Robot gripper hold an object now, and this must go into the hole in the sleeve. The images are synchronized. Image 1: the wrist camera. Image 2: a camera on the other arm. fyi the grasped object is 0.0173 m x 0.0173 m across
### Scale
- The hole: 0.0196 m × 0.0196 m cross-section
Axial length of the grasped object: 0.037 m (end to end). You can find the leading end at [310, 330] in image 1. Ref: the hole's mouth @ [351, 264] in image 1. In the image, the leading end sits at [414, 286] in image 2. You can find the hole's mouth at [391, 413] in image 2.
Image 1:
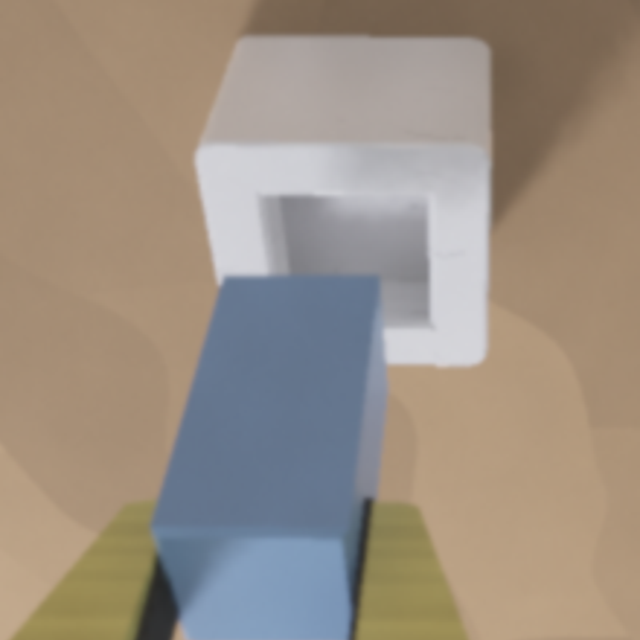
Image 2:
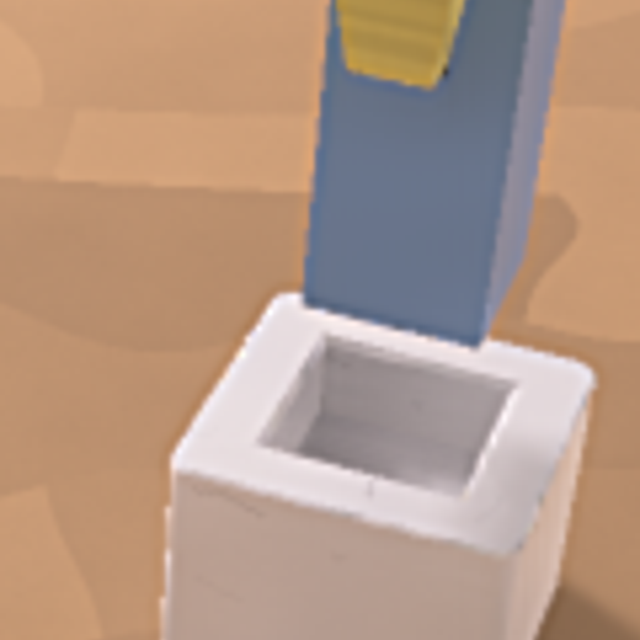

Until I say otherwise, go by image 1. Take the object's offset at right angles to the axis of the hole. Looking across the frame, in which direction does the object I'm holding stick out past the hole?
To the left.
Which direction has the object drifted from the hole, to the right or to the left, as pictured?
It has drifted to the left.
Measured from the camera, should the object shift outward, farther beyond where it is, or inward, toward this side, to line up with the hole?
Inward
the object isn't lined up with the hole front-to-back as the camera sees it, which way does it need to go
forward, toward the camera
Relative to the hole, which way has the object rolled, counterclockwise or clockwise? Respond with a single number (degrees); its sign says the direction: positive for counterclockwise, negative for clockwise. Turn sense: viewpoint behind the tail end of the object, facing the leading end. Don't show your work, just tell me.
0.6
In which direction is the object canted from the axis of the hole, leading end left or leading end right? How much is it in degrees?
0.0 degrees
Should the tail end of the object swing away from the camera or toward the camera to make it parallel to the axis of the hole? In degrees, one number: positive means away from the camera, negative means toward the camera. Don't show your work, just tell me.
0.0
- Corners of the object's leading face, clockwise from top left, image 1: [231, 275], [374, 276], [382, 380], [251, 379]
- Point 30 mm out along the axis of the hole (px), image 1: [324, 439]
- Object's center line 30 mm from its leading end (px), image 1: [272, 534]
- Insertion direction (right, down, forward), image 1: [0.02, -0.67, 0.75]
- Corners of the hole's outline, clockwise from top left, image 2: [327, 338], [513, 385], [461, 494], [264, 442]
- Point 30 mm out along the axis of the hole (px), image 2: [426, 140]
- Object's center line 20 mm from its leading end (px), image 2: [438, 98]
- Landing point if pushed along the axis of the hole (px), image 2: [400, 393]
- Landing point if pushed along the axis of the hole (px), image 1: [322, 264]
